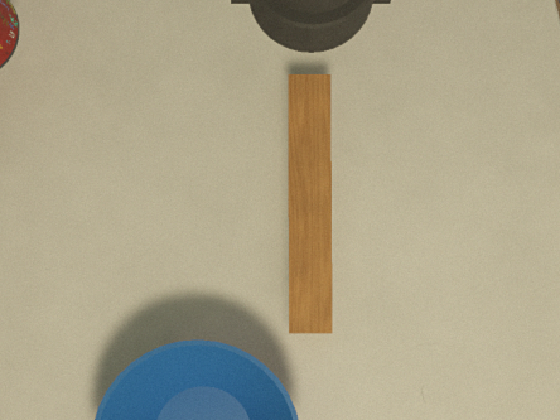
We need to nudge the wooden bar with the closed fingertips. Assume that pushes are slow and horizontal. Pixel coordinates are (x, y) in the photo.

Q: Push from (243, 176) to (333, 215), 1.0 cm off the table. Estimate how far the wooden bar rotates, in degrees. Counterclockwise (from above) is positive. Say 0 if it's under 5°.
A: 0

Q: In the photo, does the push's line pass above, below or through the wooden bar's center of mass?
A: Through it

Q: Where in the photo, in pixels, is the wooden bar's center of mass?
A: (309, 203)

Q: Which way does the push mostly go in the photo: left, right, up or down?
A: right
